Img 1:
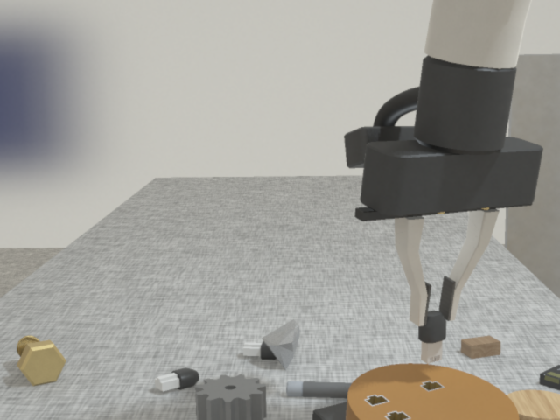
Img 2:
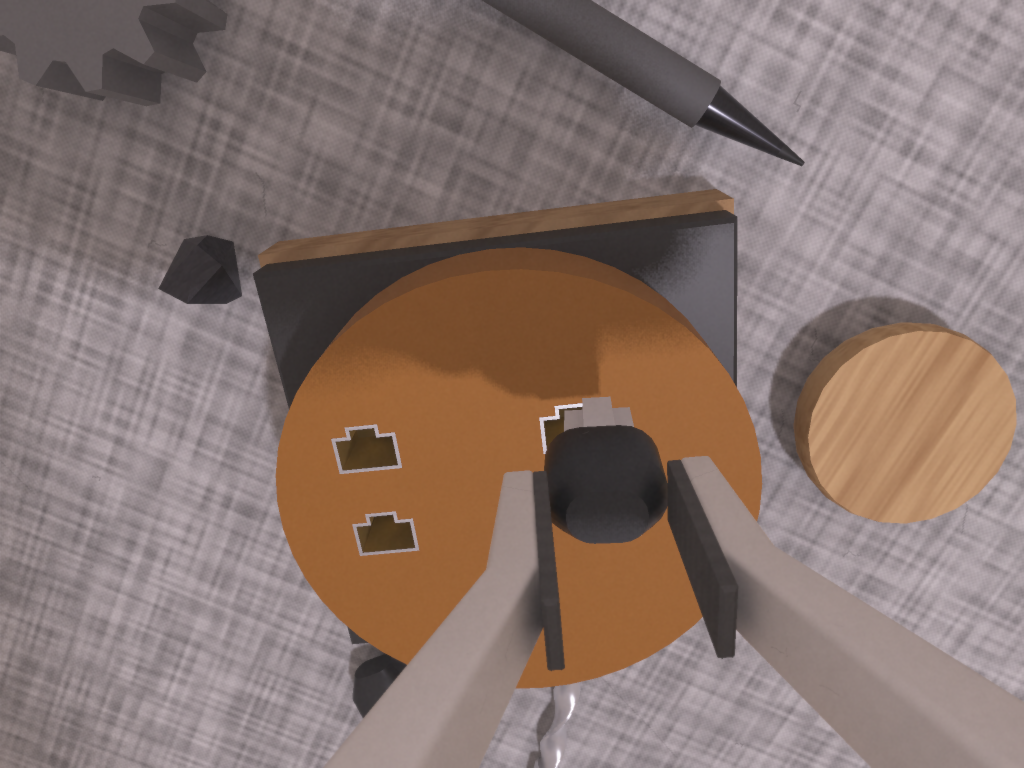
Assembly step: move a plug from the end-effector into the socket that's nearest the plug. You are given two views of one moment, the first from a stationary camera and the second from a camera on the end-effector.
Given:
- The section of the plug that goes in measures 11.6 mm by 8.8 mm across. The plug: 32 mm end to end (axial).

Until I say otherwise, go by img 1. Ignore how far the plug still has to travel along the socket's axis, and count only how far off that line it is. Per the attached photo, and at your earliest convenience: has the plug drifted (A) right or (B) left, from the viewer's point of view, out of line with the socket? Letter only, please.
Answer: B
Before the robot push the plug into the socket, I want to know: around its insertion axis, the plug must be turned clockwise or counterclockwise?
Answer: Counterclockwise
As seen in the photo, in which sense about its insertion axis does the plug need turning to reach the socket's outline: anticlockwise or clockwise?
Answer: anticlockwise
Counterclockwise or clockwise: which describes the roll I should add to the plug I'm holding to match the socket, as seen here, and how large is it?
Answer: Counterclockwise, 2°.
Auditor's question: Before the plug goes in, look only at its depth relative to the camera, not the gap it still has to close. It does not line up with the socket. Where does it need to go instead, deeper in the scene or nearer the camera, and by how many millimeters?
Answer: Nearer the camera, 8.7 mm
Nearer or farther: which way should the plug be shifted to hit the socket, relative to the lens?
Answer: Nearer
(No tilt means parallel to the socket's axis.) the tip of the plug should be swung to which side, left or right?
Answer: left
